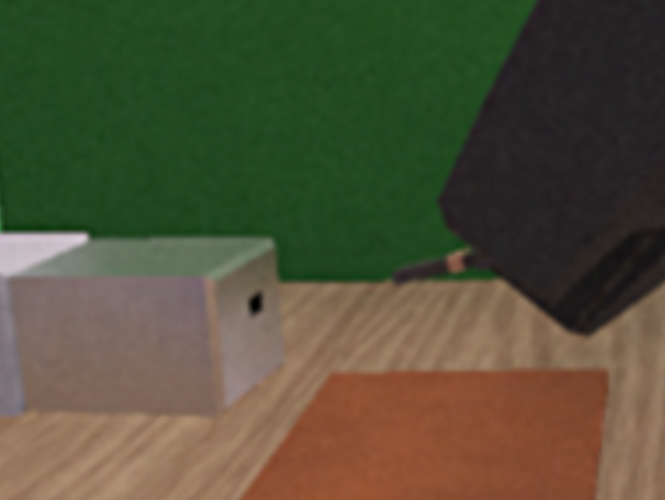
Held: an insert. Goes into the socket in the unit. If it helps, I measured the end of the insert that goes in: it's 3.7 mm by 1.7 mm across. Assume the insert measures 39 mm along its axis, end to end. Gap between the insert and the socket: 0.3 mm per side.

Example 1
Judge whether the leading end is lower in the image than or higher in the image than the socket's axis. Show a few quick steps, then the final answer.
Leading end at [399, 276], socket at [256, 304]
Gap along the axis ≈ 17.7 mm
Pushed straight in, it lands at [264, 275]
Its miss has a component of 28.9 px up in the image
Scale that way ≈ 8.0 px/mm
Offset = 28.9 / 8.0 = 3.6 mm
Answer: higher
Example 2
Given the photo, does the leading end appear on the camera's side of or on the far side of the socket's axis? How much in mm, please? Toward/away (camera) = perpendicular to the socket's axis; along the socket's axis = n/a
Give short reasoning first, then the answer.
Leading end at [399, 276], socket at [256, 304]
Gap along the axis ≈ 17.7 mm
Pushed straight in, it lands at [264, 275]
Its miss has a component of 8.0 px away from the camera
Scale that way ≈ 3.02 px/mm
Offset = 8.0 / 3.02 = 2.6 mm
Answer: 2.6 mm to the far side
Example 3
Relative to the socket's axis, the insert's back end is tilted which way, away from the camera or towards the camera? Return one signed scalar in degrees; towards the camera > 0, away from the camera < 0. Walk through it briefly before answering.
If it were straight, the insert would be seen about 73° from end-on
It's seen about 62° from end-on
Its back end leans 73 - 62 = 11° towards the camera, so its leading end points away from the camera
Answer: 11
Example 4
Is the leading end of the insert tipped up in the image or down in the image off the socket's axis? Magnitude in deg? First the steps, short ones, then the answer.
Leading end at [399, 276]
30 mm back along its center line: [627, 221]
If it were straight, that would be at [645, 276]
The difference has a component of 54.2 px up in the image
At about 8.71 px/mm, that's 54.2 / 8.71 = 6.2 mm
Its back end leans asin(6.2 / 30) = 12° that way, so its leading end points down in the image
Answer: 12° down
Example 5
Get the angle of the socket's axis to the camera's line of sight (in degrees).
68
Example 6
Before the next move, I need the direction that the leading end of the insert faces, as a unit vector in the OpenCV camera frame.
[-0.86, 0.19, 0.47]
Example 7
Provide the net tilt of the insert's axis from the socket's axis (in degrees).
17
